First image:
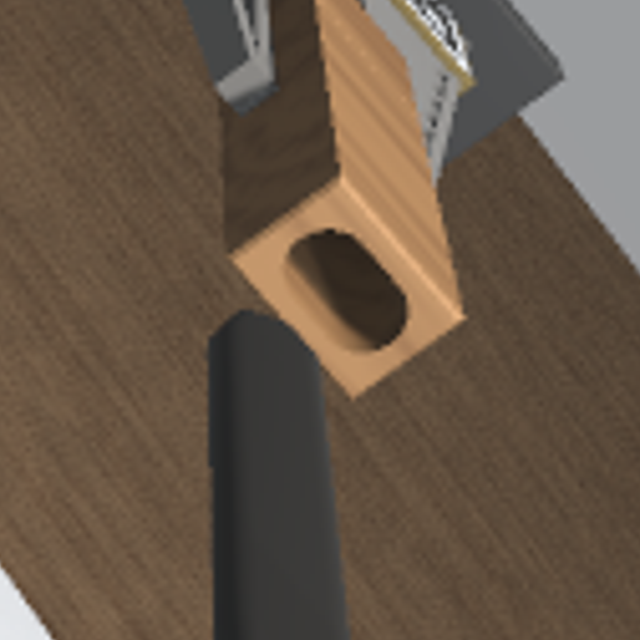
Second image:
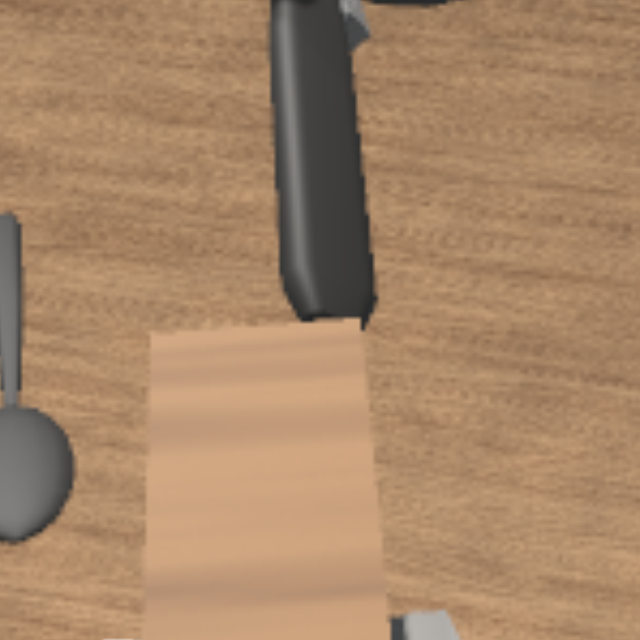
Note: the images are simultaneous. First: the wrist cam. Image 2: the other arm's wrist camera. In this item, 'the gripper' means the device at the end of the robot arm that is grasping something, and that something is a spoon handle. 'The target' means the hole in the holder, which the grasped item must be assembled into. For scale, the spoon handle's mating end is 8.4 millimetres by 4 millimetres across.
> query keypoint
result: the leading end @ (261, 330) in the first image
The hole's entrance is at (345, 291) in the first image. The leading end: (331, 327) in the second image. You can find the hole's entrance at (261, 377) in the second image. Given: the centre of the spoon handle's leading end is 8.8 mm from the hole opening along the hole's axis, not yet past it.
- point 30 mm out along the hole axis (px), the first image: (376, 521)
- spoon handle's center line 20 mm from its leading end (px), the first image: (272, 487)
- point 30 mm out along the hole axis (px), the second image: (252, 122)
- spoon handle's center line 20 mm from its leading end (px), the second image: (319, 163)
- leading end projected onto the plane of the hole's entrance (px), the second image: (338, 412)
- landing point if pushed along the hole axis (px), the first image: (257, 271)
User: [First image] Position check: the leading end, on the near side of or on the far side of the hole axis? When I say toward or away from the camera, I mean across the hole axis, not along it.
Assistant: near side
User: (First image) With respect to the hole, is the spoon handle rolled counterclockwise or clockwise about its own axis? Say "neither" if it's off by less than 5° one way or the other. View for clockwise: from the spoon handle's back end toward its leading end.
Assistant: counterclockwise
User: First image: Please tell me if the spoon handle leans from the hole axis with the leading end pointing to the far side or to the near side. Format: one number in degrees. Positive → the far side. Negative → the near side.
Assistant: 0
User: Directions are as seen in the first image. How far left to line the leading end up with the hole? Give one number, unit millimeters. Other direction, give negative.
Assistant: -7
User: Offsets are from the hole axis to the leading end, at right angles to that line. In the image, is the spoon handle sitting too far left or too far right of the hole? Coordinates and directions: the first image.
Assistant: Left
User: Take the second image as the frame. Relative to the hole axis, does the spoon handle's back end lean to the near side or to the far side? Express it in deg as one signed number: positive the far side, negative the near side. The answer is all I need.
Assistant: 0
